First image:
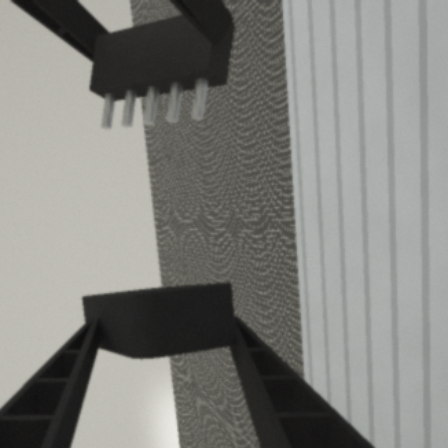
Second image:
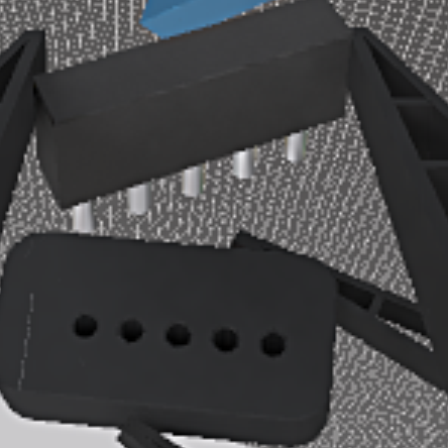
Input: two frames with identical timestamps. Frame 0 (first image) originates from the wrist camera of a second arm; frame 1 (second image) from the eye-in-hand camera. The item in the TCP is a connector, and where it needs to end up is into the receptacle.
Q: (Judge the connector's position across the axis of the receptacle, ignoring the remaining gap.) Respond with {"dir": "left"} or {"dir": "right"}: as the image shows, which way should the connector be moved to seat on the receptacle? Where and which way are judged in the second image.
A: {"dir": "left"}
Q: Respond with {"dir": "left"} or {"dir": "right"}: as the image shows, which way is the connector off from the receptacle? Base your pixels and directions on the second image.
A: {"dir": "right"}
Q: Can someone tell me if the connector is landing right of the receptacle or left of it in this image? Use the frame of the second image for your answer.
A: It's landing right of it.
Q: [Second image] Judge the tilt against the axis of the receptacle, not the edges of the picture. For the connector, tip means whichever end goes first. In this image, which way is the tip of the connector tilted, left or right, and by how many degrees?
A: Left, 6 degrees
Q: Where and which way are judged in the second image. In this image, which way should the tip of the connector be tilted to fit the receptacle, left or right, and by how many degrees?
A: Right, 6 degrees
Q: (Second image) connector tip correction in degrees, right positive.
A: 6
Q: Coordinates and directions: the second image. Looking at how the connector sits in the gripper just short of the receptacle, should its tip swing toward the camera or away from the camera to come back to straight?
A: Its tip should swing 13° away from the camera.
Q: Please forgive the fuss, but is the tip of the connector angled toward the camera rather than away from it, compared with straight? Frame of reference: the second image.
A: Yes
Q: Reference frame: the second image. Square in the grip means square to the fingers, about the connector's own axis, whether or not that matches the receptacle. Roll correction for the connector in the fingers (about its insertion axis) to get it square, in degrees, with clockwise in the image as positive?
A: 24°
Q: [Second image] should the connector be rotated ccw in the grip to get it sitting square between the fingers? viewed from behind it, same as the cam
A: no
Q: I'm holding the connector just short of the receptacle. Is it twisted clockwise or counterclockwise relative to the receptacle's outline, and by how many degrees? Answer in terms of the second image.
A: Counterclockwise, 32 degrees.
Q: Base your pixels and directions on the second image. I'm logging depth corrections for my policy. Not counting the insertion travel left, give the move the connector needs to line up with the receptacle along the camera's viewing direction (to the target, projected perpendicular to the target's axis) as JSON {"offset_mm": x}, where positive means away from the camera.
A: {"offset_mm": -3.7}
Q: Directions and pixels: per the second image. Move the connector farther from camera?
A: No
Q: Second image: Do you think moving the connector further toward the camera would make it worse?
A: No
